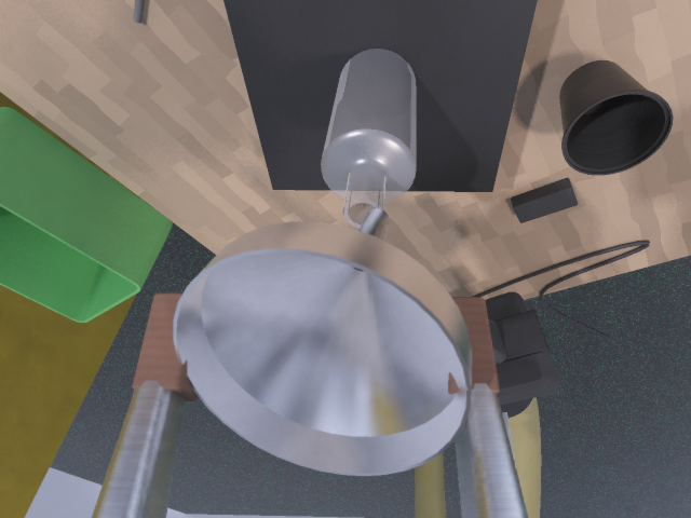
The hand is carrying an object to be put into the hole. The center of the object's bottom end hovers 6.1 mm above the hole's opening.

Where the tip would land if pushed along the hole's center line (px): (378, 206)

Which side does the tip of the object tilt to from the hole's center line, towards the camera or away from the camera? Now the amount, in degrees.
17° away

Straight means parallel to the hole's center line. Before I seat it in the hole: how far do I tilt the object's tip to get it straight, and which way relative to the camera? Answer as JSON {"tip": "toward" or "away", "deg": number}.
{"tip": "toward", "deg": 17}
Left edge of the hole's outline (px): (347, 212)

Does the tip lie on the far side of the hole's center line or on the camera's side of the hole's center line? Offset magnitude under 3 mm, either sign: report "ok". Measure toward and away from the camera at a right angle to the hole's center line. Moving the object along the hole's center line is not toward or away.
Camera's side

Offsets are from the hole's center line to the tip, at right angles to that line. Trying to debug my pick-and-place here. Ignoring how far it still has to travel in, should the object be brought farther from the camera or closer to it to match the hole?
Farther
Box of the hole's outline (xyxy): [347, 202, 378, 225]
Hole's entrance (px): (363, 214)

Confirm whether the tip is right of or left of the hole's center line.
Right

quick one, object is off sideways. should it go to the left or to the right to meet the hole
to the left
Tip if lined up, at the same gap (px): (361, 226)

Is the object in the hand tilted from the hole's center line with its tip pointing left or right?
Right

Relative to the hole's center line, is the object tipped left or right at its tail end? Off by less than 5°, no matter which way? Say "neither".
Left
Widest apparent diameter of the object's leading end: 23 px
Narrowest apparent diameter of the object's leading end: 20 px
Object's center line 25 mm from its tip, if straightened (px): (373, 277)
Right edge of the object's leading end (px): (389, 220)
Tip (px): (377, 219)
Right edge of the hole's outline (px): (378, 215)
